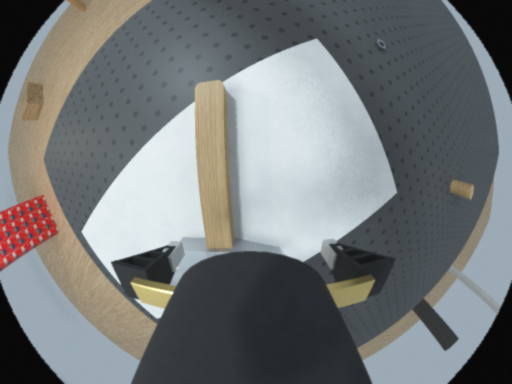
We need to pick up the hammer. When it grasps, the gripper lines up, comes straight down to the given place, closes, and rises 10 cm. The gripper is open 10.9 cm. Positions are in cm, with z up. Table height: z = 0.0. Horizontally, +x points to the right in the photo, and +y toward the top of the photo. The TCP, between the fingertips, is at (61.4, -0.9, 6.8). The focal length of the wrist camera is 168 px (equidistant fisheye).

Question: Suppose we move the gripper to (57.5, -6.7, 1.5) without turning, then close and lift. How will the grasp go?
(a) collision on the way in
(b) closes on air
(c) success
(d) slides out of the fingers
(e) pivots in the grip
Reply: d

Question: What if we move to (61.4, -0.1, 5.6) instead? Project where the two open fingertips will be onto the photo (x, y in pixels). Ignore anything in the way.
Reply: (187, 232) and (317, 230)
